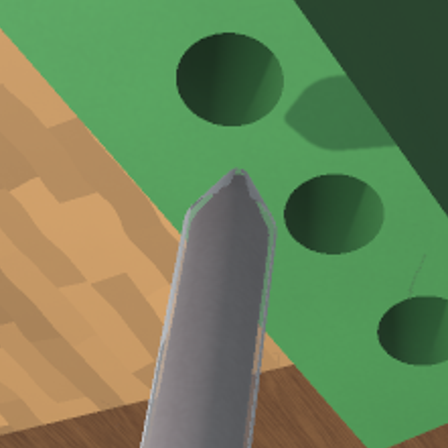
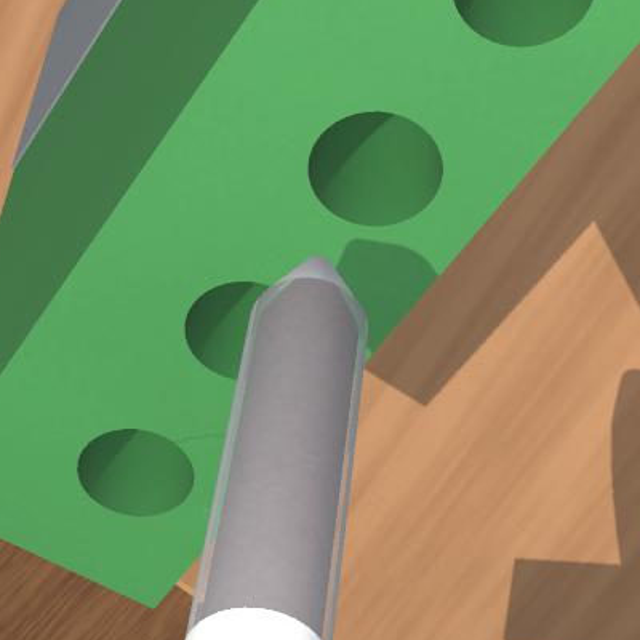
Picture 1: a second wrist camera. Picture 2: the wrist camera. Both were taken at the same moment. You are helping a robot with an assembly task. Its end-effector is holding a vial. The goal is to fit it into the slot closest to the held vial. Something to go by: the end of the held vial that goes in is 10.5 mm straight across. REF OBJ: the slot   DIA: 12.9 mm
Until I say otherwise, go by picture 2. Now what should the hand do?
Swing the vial's back end 3° to the right, pivoting on its leading end. Move the vial 5 mm to the right and 4 mm nearer to the camera. Then guide it straight in.
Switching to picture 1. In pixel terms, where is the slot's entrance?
[229, 80]
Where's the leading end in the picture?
[238, 177]
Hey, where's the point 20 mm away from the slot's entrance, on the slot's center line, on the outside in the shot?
[220, 180]
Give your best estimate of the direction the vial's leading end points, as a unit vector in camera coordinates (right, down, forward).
[0.09, -0.71, 0.70]
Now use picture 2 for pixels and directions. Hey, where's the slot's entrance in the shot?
[375, 170]
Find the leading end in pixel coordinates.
[318, 267]
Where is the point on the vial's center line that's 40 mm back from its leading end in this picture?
[271, 560]
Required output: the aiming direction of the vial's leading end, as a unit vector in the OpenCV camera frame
[0.09, -0.62, 0.78]
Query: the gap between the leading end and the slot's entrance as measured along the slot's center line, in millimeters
11 mm
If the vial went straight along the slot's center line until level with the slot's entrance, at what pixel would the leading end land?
[322, 202]
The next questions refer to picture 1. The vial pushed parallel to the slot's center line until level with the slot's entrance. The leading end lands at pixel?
[242, 124]
